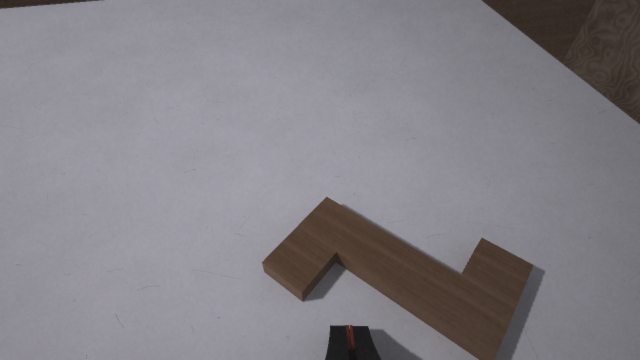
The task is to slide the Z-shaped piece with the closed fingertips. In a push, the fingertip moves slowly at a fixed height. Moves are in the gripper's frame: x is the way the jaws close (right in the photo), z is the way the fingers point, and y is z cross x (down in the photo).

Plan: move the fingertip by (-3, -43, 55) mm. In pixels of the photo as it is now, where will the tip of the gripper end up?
(340, 209)

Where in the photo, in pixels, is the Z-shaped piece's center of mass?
(395, 268)

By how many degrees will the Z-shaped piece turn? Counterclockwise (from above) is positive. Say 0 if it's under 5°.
-31
